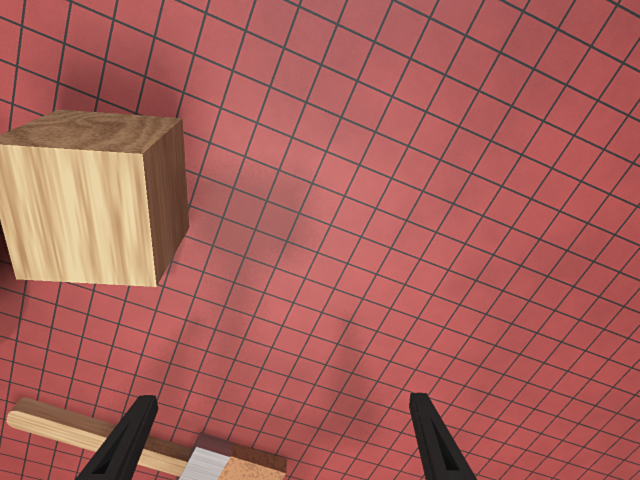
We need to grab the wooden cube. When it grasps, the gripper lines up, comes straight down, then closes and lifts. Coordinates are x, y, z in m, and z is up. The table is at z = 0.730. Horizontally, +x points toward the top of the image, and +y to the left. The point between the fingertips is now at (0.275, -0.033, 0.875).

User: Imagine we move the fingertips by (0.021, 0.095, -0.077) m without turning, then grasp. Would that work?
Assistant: No.
